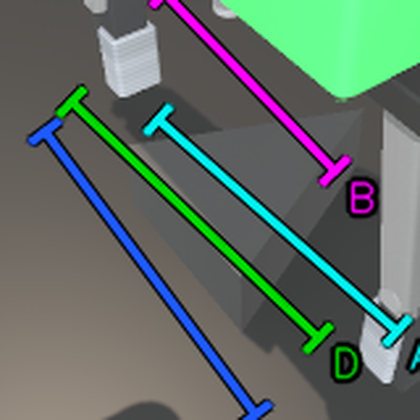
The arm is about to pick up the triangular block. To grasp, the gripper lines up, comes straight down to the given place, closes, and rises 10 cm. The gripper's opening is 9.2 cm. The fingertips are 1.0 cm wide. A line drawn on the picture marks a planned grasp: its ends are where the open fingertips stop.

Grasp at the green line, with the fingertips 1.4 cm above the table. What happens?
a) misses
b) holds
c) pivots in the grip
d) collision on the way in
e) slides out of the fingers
b
